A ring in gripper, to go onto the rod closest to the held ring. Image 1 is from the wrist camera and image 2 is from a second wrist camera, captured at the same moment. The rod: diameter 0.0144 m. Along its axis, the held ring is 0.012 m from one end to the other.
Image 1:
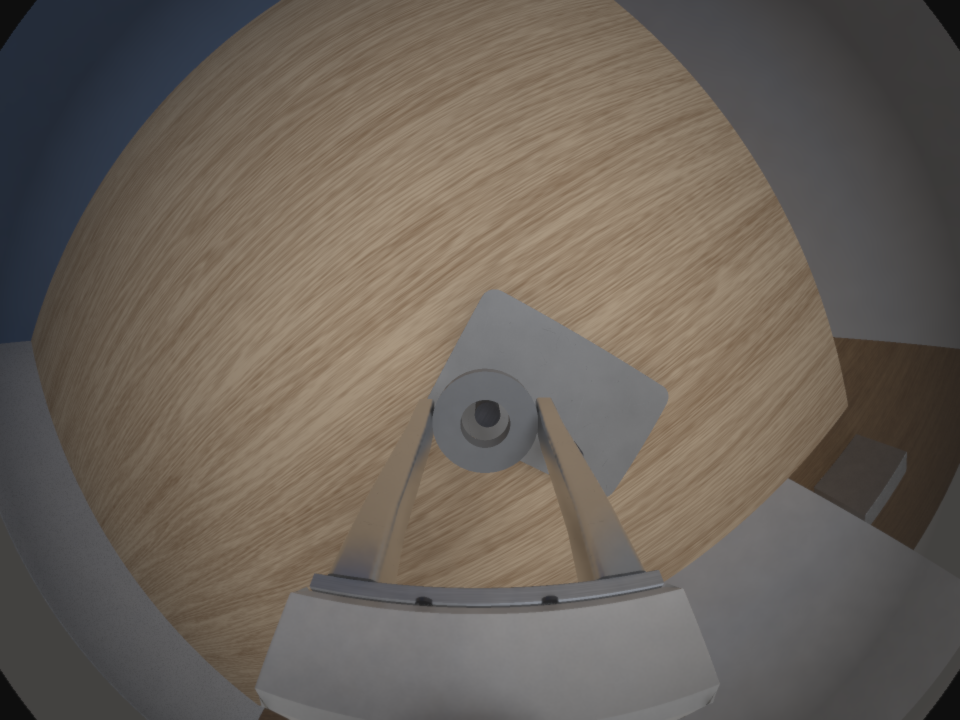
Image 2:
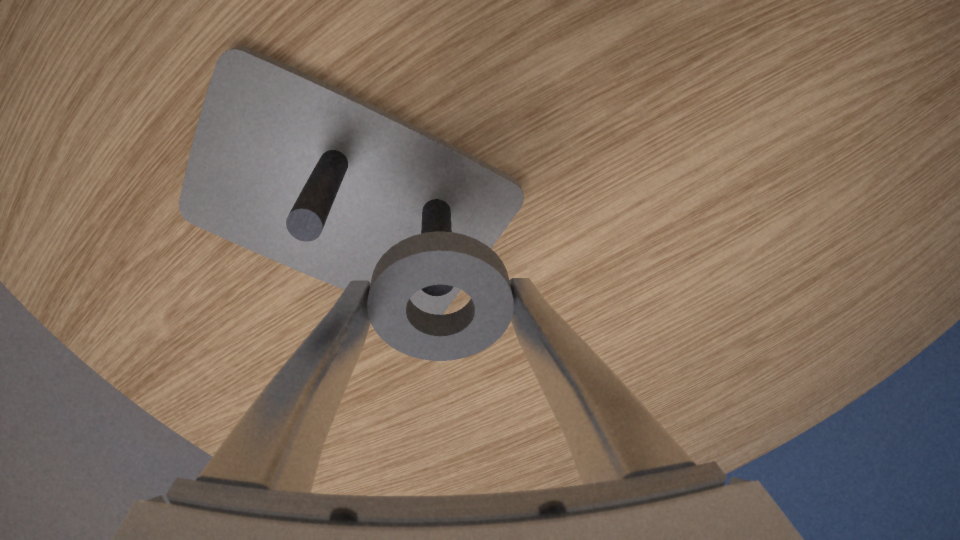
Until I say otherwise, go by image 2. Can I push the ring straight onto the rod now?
Yes. It's lined up and straight, so guide it straight on.
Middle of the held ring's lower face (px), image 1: (485, 418)
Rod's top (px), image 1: (487, 415)
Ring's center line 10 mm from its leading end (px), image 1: (485, 423)
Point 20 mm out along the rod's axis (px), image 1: (487, 424)
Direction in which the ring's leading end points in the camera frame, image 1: [0.01, -0.10, 1.00]
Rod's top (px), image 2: (436, 282)
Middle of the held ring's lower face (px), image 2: (440, 290)
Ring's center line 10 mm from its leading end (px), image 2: (440, 307)
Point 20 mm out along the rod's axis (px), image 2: (437, 316)
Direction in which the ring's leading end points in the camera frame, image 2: [-0.08, -0.59, 0.81]
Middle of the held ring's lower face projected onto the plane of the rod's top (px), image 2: (440, 281)
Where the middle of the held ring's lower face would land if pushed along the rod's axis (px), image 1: (485, 415)
